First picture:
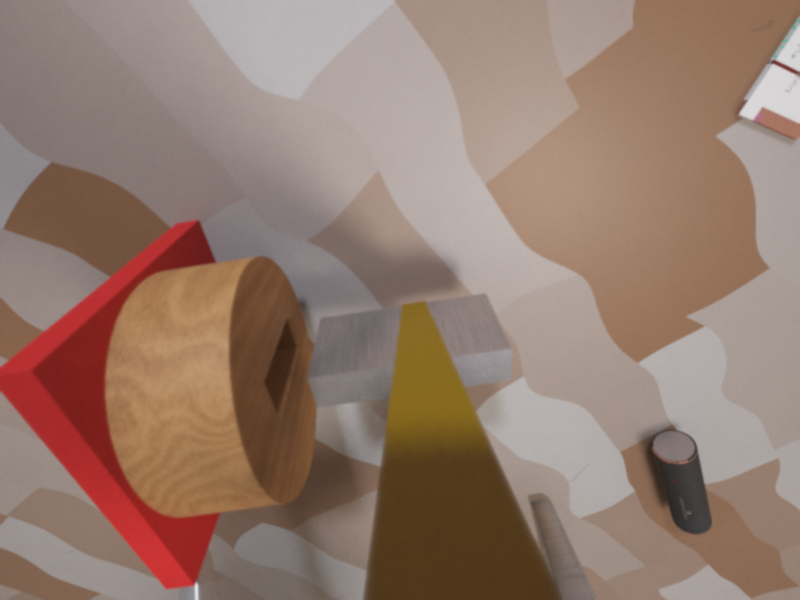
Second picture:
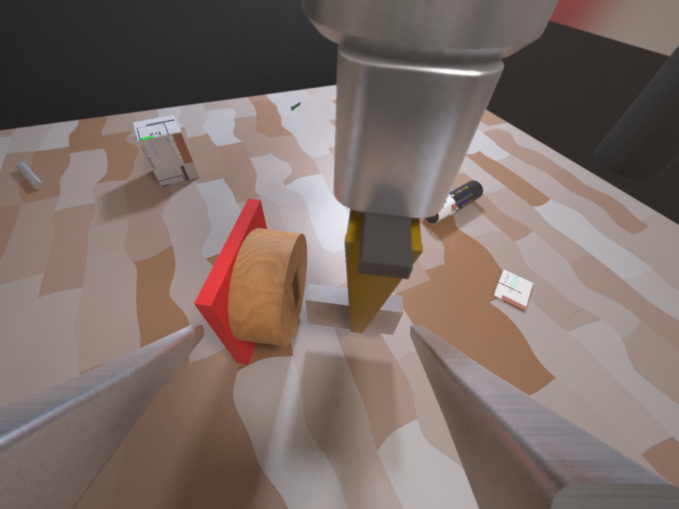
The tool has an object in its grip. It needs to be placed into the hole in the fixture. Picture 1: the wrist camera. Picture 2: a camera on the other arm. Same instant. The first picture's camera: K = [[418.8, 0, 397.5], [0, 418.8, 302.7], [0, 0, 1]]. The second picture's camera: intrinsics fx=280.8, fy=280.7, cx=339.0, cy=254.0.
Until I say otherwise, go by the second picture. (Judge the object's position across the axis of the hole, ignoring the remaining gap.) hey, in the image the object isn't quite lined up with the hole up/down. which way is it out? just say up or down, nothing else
down
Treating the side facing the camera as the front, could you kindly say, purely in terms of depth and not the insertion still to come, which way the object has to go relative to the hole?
Toward the front
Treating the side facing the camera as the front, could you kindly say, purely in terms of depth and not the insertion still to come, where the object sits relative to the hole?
Behind it
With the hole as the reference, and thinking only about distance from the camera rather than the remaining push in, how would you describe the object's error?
Further from the camera than the target
